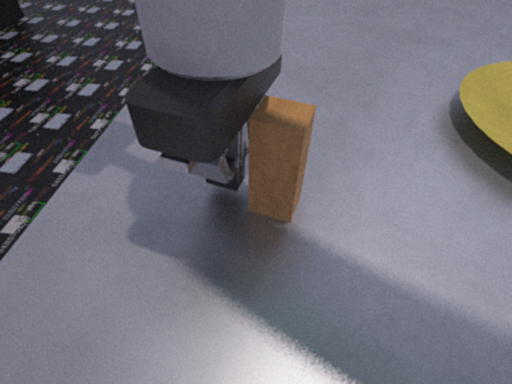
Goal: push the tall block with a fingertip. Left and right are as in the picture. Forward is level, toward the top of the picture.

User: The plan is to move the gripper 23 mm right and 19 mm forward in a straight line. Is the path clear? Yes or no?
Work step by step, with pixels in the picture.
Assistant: Path of the gripper's tip: (225, 180) to (259, 162)
Height above the table: 8 mm to 8 mm
After 1 mm, the body of the gripper hits the tall block at (265, 95).
Answer: No
